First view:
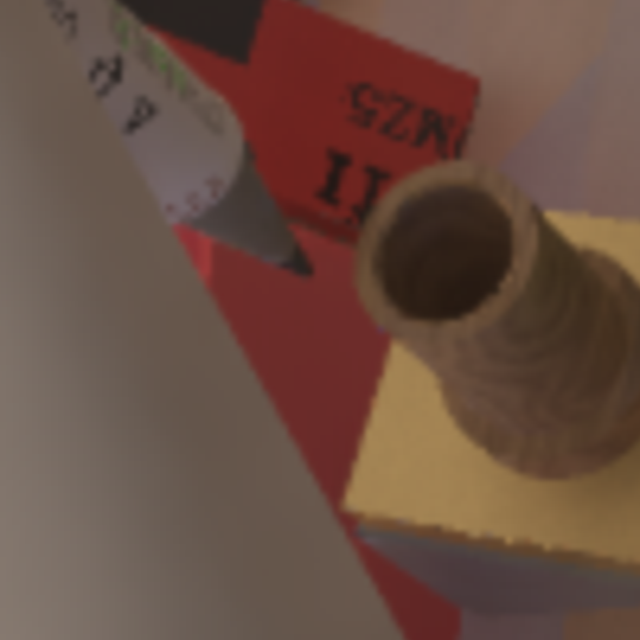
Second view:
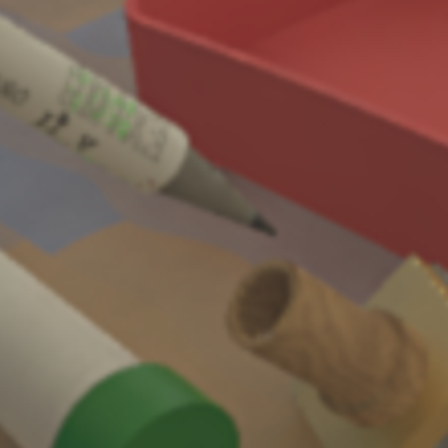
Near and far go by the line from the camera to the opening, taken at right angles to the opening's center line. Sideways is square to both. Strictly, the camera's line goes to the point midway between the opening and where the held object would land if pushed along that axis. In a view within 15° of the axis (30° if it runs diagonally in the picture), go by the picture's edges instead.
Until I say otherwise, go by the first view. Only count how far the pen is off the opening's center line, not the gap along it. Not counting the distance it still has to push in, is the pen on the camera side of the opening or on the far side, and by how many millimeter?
On the far side, 5.3 mm.
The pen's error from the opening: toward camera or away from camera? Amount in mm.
Away from camera, 5.3 mm.
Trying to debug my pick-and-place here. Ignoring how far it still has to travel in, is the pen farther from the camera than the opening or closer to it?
Farther
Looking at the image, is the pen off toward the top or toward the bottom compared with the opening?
It's off toward the bottom of the image.
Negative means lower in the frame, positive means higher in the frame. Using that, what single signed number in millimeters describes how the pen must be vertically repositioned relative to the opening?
+7.9 mm
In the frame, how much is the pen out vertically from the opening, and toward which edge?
7.9 mm, toward the bottom edge
